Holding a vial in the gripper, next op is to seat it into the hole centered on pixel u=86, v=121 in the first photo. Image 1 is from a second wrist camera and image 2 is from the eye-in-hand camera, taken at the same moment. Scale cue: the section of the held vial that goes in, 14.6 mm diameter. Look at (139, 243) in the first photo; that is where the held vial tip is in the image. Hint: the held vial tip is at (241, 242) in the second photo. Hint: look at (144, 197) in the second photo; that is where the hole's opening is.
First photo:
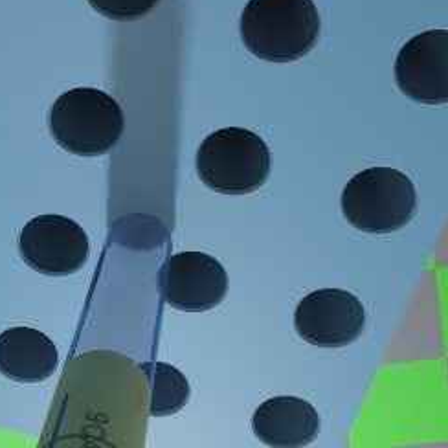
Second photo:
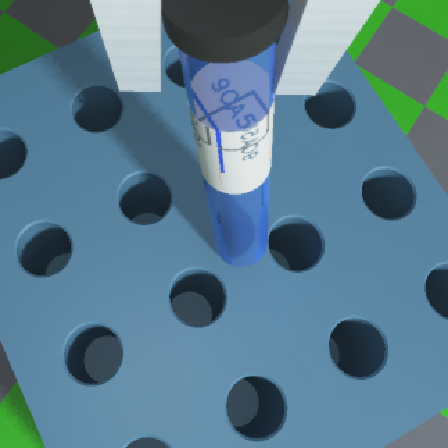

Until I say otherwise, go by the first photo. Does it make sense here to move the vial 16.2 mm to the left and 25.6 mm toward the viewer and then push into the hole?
Not yet. Tilt the vial's tail end 3° to the right and 10° away from the viewer, pivoting on its tip. Then make that move, and push it straight in.
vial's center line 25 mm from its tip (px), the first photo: (125, 302)
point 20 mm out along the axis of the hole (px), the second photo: (142, 175)
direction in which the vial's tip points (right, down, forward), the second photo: [0.12, 0.44, 0.89]
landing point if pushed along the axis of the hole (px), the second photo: (240, 243)
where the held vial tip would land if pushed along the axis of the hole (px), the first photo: (139, 239)
